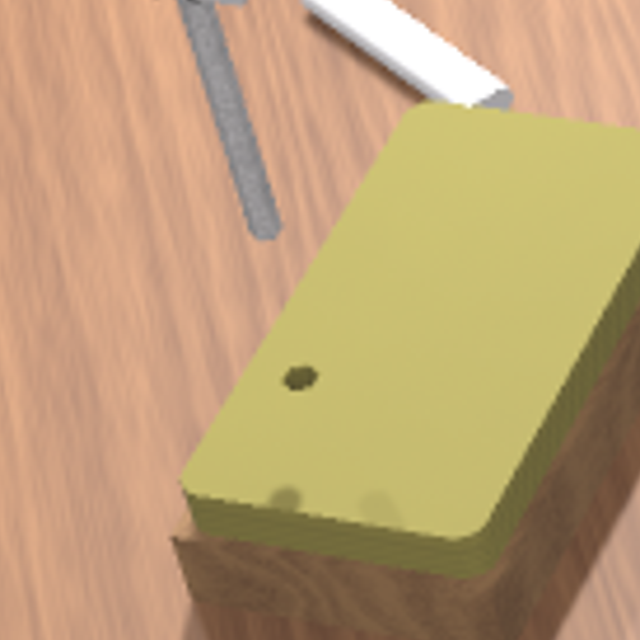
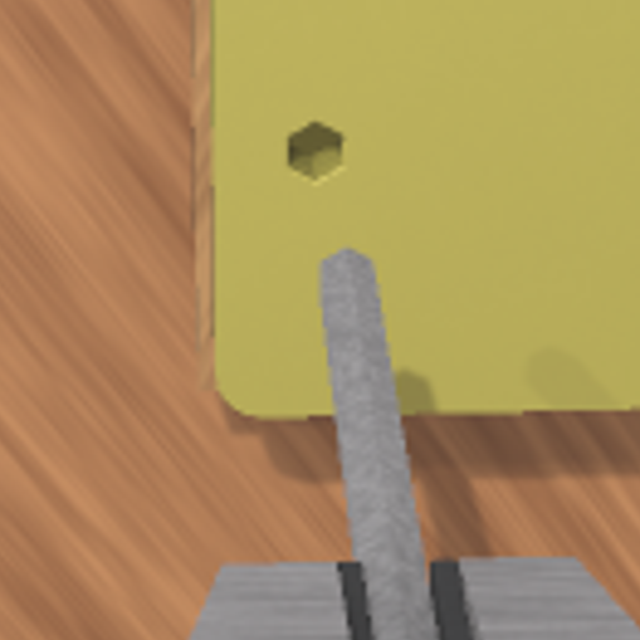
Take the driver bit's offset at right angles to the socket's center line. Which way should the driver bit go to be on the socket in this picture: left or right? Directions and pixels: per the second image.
left
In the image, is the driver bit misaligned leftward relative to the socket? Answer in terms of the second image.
No
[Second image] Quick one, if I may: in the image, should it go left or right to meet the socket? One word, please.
left
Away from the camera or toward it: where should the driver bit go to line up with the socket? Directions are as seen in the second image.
Away from it
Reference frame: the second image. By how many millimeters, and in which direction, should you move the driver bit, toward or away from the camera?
1.1 mm away from the camera
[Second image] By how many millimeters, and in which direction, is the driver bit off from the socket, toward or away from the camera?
1.1 mm toward the camera
